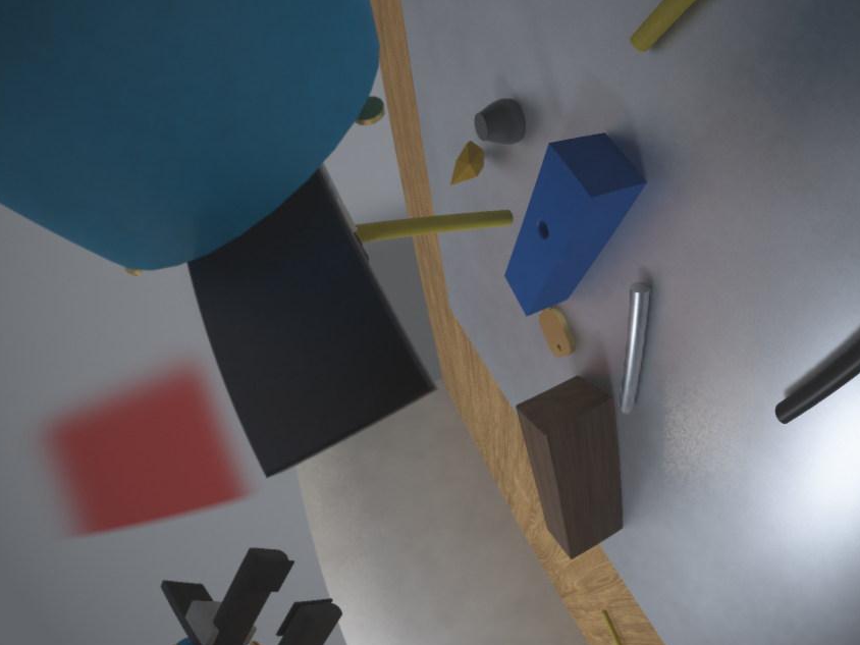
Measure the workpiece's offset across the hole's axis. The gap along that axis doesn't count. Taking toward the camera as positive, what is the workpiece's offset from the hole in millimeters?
-2 mm

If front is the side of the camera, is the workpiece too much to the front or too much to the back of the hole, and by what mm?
Too much to the back, 2 mm.

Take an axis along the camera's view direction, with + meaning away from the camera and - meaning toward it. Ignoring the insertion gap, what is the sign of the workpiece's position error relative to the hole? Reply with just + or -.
+

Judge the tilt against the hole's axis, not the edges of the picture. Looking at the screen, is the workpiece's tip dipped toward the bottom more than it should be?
Yes

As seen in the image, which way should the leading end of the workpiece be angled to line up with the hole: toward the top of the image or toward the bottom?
top

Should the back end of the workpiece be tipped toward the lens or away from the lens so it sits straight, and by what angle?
Away from the lens, 6°

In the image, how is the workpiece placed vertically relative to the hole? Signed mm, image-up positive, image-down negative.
+7 mm

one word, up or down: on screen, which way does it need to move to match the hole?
down
